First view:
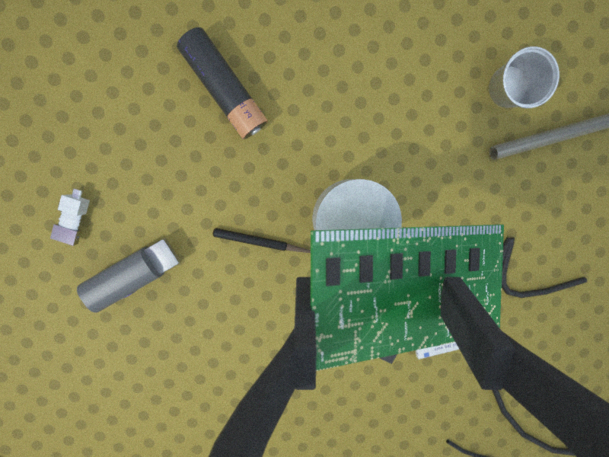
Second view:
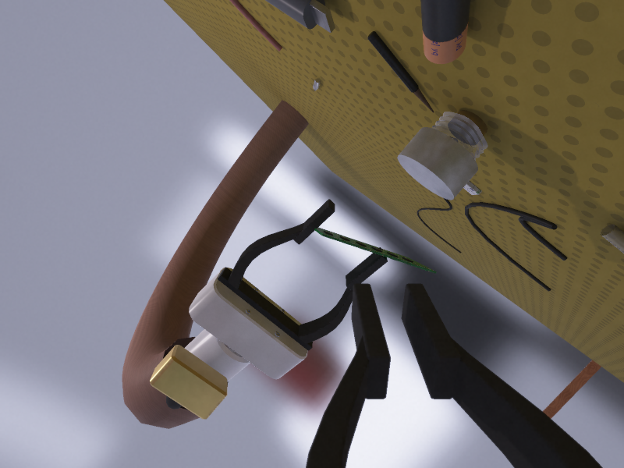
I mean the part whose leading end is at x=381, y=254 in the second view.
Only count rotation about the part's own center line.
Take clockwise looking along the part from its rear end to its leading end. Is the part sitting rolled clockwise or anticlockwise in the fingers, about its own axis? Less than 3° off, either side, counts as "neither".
Clockwise
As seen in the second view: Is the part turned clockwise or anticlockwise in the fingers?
Anticlockwise
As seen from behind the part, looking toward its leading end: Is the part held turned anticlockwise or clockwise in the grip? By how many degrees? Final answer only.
Clockwise, 23.1°
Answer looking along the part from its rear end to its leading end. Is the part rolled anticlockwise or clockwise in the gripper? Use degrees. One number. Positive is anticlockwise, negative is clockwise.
-23.1
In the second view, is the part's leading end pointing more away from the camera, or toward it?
Toward
